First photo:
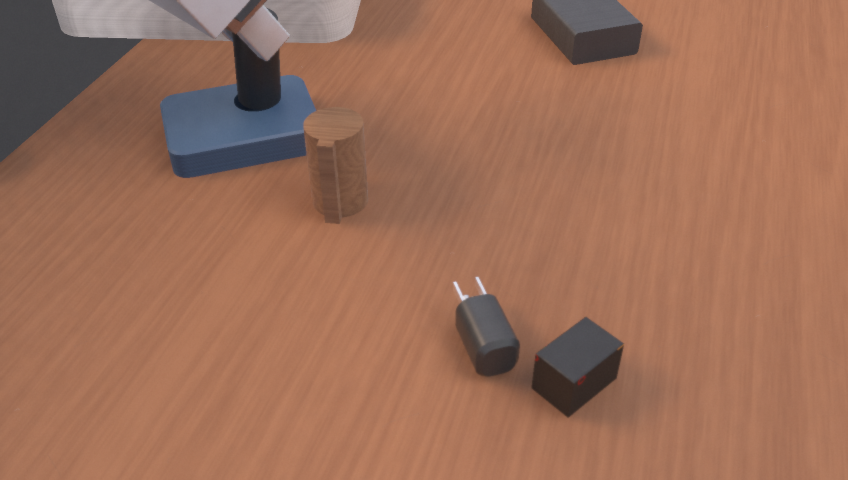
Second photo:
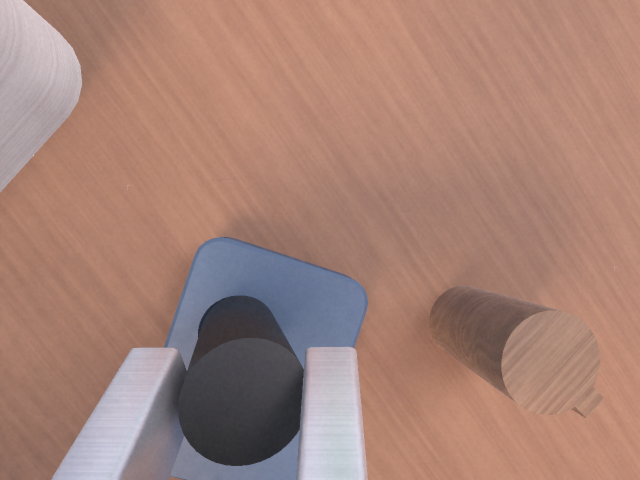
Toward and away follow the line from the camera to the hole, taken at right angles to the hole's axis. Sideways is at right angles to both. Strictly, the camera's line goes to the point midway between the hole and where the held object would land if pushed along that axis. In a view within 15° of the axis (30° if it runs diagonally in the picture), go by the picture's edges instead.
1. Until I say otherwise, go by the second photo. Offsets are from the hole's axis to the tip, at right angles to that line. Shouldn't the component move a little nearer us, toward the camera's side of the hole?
No

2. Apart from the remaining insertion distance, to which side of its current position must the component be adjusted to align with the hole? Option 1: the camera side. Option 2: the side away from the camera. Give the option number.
2

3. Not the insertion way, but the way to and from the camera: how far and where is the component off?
2.0 mm too close to the camera

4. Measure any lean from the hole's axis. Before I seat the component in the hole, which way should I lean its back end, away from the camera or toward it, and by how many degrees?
Away from the camera, by 4 degrees.

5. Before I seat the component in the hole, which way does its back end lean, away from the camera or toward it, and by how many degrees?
Toward the camera, by 4 degrees.

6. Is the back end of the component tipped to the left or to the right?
right

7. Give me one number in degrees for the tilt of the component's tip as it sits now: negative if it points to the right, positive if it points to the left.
+8°

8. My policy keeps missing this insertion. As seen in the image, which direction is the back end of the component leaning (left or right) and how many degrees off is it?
Right, 8 degrees
